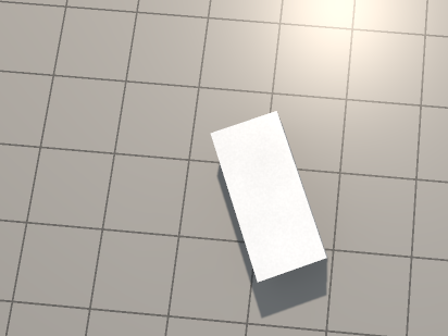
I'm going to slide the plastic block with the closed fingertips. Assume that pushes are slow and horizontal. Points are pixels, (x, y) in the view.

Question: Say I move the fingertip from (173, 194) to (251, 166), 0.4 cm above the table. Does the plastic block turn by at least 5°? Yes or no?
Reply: Yes
